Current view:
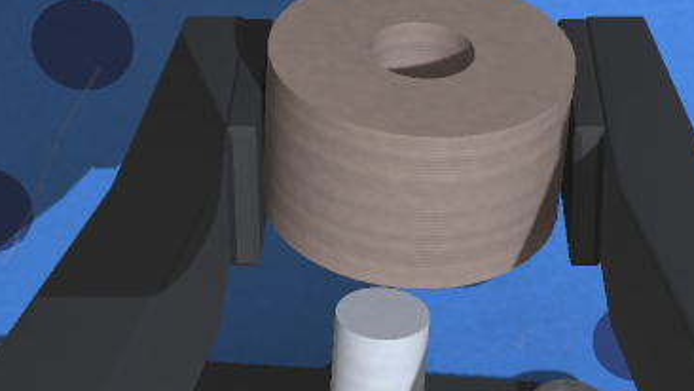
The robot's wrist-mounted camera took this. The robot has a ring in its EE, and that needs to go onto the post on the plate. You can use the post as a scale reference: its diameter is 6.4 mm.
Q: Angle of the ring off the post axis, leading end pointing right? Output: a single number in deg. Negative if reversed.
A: 0
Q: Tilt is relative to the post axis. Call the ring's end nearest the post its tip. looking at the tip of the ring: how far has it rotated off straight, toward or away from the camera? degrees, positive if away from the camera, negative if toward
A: +6°
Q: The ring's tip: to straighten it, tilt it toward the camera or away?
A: Toward, by 6°.
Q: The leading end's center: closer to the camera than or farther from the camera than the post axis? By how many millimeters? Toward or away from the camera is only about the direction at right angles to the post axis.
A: farther, 1 mm
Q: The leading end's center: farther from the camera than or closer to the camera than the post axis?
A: farther
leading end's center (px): (409,198)
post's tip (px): (382,313)
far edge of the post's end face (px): (384,287)
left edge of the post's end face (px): (335,309)
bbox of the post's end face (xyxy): [335, 287, 429, 340]
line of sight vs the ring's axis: 54°
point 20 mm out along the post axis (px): (401,45)
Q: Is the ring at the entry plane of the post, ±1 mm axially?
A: no
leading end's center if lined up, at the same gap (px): (390,206)
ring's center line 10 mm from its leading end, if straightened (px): (420,63)
